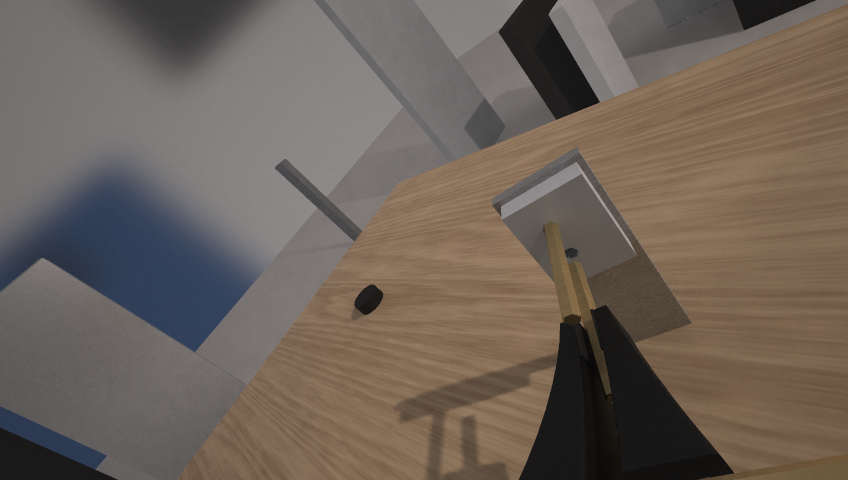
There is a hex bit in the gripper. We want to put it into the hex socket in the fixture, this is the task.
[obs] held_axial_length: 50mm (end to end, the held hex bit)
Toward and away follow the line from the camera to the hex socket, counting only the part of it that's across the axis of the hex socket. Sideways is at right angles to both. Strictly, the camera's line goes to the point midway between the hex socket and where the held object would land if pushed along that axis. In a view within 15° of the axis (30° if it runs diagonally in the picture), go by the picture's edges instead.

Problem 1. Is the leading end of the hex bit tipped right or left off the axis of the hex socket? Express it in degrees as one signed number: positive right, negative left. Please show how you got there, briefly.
Leading end at (574, 266)
30 mm back along its center line: (595, 335)
If it were straight, that would be at (591, 331)
The difference has a component of 2.6 px right
At about 3.56 px/mm, that's 2.6 / 3.56 = 0.7 mm
Its tail end leans asin(0.7 / 30) = 1° that way, so its leading end points left
=> -1

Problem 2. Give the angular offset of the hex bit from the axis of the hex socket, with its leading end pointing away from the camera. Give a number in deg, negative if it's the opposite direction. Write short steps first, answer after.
Leading end at (574, 266)
30 mm back along its center line: (595, 335)
If it were straight, that would be at (591, 331)
The difference has a component of 5.2 px farther from the camera
At about 2.23 px/mm, that's 5.2 / 2.23 = 2.3 mm
Its tail end leans asin(2.3 / 30) = 4° that way, so its leading end points closer to the camera
=> -4

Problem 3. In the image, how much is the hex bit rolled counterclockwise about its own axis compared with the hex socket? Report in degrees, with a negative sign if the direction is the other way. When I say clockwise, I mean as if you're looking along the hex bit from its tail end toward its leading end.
0
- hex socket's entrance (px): (570, 253)
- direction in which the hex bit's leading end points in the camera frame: [0.07, -0.65, 0.76]
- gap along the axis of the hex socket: 7.1 mm
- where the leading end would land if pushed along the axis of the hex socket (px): (570, 253)
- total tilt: 5°
